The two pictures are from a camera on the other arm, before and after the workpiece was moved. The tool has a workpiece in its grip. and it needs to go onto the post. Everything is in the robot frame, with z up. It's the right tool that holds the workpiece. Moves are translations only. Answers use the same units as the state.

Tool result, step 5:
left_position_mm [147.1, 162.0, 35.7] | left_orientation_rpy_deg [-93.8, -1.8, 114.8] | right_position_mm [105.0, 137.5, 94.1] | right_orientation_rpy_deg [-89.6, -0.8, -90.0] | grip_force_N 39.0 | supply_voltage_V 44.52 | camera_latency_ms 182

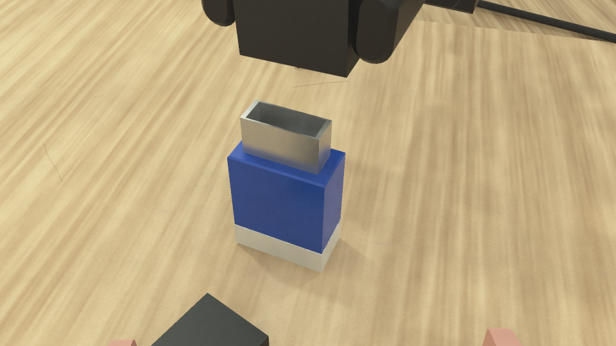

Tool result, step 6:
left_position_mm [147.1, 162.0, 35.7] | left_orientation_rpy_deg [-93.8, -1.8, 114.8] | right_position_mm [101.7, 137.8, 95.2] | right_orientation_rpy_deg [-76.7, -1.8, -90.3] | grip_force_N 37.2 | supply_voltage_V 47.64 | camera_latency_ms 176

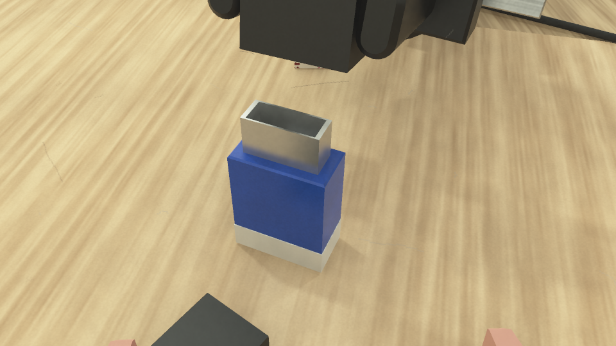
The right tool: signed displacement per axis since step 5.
[-3.3, 0.3, 1.1]
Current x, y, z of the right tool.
[101.7, 137.8, 95.2]
